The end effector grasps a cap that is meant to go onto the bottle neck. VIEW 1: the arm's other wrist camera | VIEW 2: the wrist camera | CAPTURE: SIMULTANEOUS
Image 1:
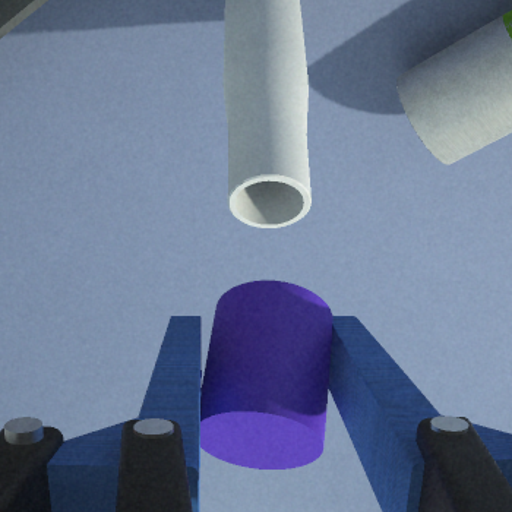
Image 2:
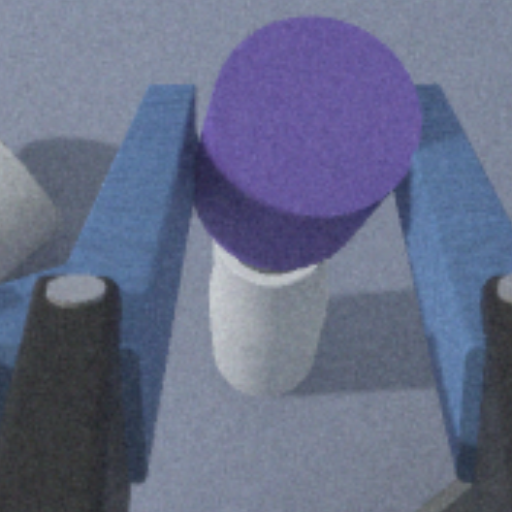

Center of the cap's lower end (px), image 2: (279, 184)

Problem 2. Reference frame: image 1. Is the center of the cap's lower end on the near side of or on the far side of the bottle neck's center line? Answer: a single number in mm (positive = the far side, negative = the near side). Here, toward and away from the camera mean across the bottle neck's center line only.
-4.9

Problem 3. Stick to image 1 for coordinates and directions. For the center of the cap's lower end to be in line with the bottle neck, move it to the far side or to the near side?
Far side
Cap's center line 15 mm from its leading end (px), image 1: (265, 383)
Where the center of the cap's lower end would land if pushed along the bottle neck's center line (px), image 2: (273, 257)
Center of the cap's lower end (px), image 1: (274, 316)
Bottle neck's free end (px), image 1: (269, 203)

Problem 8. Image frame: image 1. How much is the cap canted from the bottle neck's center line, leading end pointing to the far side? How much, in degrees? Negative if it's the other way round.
5

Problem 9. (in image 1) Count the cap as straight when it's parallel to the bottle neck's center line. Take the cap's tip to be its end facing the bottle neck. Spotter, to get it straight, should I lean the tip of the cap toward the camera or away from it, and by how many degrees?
Toward the camera, 5°
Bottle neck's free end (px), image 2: (273, 227)
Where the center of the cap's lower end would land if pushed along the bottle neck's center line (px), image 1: (271, 189)
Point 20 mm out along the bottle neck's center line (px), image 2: (277, 181)
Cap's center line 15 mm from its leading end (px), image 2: (299, 147)

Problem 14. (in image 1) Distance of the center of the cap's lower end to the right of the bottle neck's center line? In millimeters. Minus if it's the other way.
0.4
